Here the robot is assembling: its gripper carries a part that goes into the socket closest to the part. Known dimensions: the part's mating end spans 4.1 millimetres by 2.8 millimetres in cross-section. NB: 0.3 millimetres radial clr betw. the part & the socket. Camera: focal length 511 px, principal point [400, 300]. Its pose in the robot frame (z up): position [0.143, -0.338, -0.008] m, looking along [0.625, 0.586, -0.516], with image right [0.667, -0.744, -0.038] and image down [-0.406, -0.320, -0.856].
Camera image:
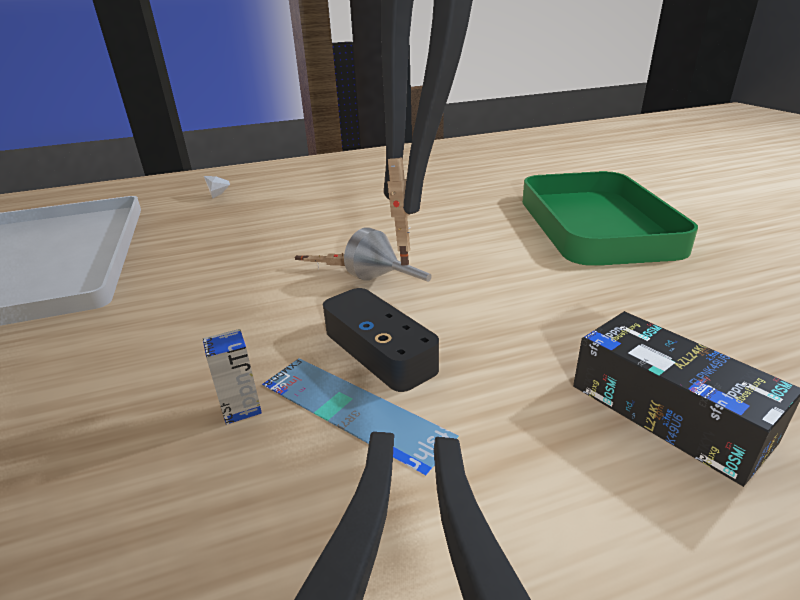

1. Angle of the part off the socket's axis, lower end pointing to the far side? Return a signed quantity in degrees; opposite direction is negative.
-10
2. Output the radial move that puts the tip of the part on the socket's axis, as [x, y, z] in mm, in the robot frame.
[-1.1, 0.1, 0.0]
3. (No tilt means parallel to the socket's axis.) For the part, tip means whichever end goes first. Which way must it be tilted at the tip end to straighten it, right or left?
left
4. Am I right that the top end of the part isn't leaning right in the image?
Yes
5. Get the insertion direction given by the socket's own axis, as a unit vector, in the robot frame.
[0.00, 0.00, -1.00]
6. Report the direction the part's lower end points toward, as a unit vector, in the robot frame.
[-0.09, -0.16, -0.98]
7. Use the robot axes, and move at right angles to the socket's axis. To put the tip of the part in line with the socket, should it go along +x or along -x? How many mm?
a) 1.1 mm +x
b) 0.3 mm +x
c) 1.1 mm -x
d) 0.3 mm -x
c
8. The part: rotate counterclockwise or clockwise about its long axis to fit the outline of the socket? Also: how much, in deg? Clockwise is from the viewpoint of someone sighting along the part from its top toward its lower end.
Hard to tell from this view: probably between 40° clockwise and 18° counterclockwise. A closer look or another angle would help.
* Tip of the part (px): [405, 264]
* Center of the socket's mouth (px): [406, 327]
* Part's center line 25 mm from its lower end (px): [401, 218]
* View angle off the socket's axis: 56°
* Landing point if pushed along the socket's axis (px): [407, 326]
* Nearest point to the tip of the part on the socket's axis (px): [403, 265]
